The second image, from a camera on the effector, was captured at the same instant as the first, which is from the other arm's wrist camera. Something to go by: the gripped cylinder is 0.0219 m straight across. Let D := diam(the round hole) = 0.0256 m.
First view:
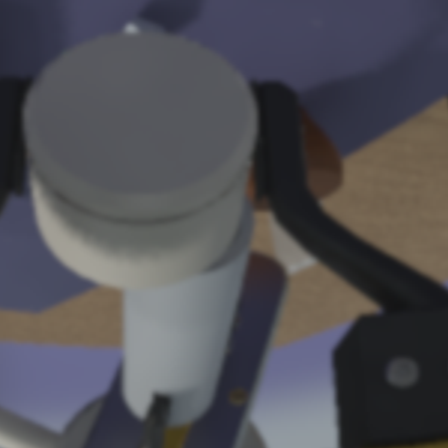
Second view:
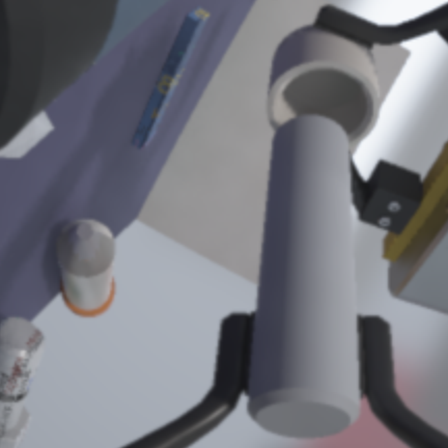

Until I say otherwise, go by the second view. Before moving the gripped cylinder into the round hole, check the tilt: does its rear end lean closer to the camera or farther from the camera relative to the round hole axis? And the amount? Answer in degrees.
0 deg

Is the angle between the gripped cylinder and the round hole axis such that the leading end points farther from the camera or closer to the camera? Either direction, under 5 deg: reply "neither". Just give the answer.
neither

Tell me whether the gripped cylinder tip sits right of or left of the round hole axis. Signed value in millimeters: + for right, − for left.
-4

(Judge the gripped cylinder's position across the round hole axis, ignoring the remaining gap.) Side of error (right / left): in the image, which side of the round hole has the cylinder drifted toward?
Left

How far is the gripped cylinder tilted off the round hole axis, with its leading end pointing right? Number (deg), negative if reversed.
0

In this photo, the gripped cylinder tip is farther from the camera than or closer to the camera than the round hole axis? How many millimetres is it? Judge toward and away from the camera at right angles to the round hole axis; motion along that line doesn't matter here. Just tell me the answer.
8 mm farther

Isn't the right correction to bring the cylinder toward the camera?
Yes
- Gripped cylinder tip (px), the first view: (189, 212)
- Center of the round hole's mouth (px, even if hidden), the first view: (138, 200)
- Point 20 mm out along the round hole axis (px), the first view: (137, 259)
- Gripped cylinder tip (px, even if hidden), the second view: (310, 141)
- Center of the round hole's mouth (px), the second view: (323, 110)
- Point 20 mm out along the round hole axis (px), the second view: (323, 155)
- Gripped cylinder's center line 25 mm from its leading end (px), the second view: (308, 203)
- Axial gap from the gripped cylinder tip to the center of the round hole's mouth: 5 mm
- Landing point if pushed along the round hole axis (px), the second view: (310, 131)
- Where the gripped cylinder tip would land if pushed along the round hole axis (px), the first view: (191, 196)
